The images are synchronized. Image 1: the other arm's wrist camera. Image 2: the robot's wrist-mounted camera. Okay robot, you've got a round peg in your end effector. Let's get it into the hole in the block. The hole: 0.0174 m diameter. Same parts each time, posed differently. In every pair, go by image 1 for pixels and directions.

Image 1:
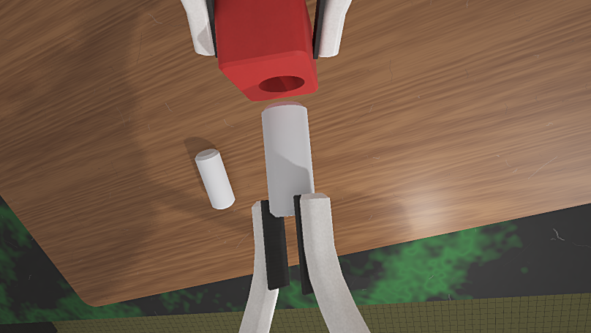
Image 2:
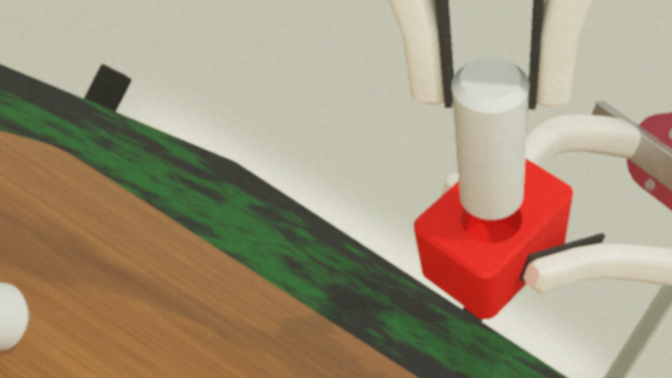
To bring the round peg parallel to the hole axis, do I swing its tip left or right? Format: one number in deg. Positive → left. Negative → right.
0

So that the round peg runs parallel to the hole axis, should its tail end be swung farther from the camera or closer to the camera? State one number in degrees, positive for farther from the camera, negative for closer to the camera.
0

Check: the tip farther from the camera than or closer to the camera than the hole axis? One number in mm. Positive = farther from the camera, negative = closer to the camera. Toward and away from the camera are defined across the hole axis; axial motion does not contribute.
0

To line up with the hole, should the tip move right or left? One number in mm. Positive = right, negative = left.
0
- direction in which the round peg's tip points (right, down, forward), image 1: [-0.09, -0.99, 0.05]
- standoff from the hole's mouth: 8 mm

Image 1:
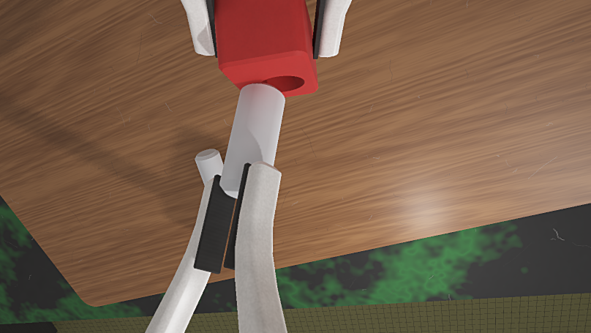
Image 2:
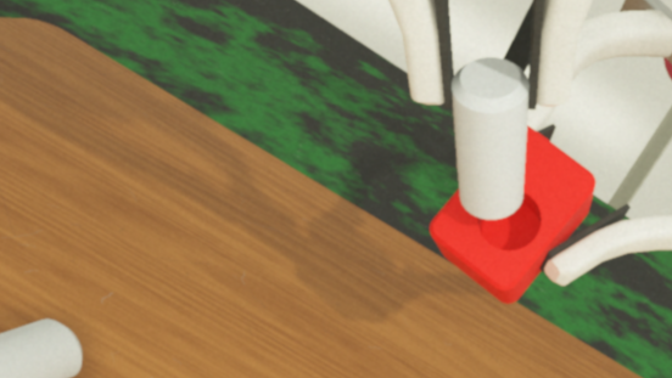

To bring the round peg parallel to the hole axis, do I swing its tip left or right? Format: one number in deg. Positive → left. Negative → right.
14

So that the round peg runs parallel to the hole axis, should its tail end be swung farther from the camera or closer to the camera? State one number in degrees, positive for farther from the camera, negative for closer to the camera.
16

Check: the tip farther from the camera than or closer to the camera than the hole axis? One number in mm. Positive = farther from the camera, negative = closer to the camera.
0

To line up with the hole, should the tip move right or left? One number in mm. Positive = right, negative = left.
7
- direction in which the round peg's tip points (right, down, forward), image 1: [0.16, -0.93, 0.32]
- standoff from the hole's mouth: 3 mm
